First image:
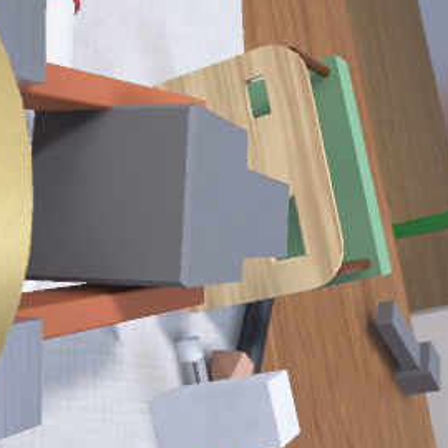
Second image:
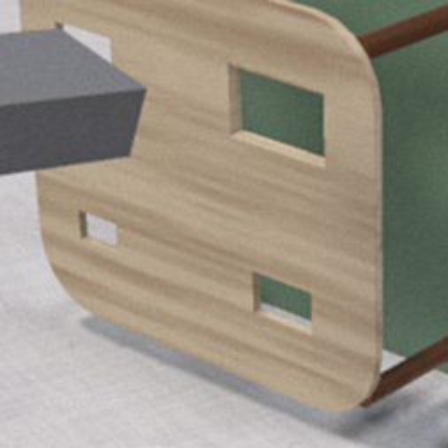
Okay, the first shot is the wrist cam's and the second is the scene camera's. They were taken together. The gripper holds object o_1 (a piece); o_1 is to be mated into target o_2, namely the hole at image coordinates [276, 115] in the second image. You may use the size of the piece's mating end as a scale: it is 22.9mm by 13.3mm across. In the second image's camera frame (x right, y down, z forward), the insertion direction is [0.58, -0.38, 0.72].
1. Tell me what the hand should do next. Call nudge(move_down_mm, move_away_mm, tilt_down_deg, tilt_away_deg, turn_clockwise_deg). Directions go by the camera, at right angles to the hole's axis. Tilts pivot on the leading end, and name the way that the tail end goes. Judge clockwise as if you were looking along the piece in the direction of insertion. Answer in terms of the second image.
nudge(15.1, 8.0, 9, 4, -14)
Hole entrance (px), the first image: (283, 229)
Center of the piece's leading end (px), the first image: (267, 220)
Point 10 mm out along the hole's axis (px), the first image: (271, 229)
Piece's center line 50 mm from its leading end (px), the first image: (203, 209)
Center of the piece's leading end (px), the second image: (95, 92)
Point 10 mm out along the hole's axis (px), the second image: (240, 128)
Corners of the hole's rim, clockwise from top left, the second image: (231, 67), (320, 95), (321, 162), (233, 133)
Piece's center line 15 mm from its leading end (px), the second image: (27, 99)
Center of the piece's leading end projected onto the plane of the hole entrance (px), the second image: (274, 30)
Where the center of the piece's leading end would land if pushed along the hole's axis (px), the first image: (322, 220)
